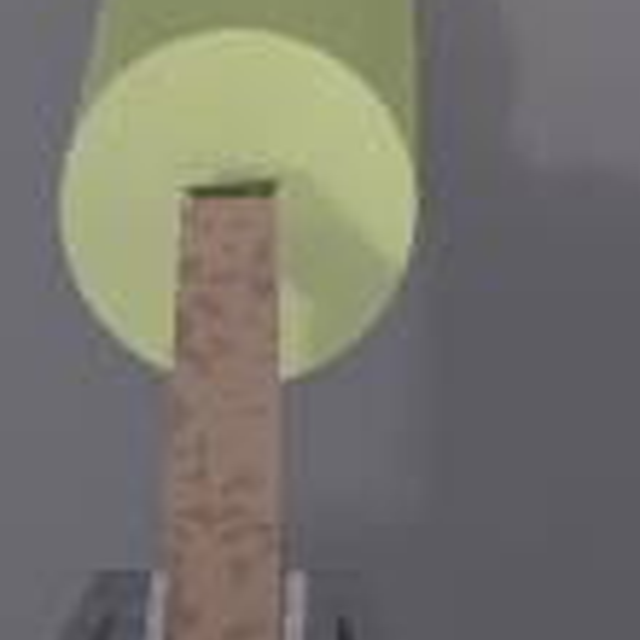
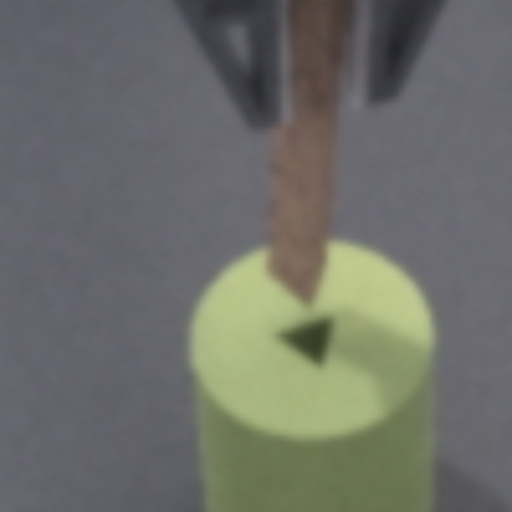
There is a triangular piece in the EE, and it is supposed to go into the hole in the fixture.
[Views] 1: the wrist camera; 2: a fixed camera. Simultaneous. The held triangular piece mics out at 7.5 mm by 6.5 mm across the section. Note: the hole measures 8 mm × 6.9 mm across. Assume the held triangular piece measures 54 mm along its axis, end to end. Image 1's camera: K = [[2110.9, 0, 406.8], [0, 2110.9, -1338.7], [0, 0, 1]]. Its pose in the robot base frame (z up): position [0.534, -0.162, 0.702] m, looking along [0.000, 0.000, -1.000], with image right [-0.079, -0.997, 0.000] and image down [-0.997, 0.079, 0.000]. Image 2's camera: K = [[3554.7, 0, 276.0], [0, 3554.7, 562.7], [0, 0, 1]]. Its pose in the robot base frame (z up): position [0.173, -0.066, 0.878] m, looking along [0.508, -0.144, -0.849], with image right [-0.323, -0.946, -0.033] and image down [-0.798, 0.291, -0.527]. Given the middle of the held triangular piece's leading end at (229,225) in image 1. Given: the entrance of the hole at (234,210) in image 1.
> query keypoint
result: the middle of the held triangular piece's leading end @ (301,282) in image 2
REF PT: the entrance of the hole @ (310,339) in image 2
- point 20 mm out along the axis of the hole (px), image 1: (211,414)
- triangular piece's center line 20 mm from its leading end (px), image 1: (224,441)
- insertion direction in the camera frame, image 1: [0.00, 0.00, 1.00]
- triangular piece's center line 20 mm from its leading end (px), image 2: (308,176)
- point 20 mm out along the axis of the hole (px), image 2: (305,238)
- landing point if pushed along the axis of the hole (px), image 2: (303,315)
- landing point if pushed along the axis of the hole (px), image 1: (236,165)

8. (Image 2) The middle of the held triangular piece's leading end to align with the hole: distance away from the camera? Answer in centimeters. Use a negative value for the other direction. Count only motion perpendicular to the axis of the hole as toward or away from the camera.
-0.37

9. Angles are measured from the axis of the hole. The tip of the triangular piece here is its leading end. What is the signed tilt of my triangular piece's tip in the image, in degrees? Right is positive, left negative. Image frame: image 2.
-3.7°

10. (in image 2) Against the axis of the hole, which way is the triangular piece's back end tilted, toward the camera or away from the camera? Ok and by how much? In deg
away, 0.6°

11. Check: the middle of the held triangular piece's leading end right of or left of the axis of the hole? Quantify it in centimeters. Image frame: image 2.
left, 0.07 cm

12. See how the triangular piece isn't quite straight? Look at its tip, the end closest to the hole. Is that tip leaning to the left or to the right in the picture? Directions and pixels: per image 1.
Left
